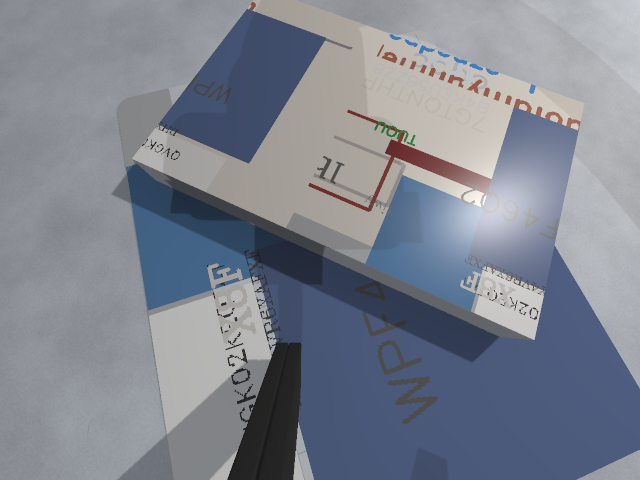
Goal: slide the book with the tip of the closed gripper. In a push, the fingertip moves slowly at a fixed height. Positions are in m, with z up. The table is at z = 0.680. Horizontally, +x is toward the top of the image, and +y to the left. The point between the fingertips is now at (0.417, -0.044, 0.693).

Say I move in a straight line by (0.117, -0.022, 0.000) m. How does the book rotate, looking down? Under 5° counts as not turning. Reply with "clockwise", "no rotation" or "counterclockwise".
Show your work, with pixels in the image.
The push goes from (288, 369) to (335, 132).
In the image, it goes mostly up.
The center of mass is at (367, 142).
The push's line passes left of the center of mass.
Pushing up, left of the center of mass, turns it clockwise.
Answer: clockwise

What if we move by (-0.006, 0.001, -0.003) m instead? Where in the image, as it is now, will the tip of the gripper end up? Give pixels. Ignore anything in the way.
(286, 383)

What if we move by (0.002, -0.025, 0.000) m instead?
(349, 364)

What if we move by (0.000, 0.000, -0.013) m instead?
(290, 364)
